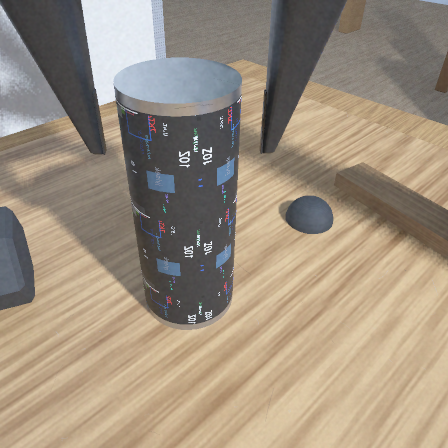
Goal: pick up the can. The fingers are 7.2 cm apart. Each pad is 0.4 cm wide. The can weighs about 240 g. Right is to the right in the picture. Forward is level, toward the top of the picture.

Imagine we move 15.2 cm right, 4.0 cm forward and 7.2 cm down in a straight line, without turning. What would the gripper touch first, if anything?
The can
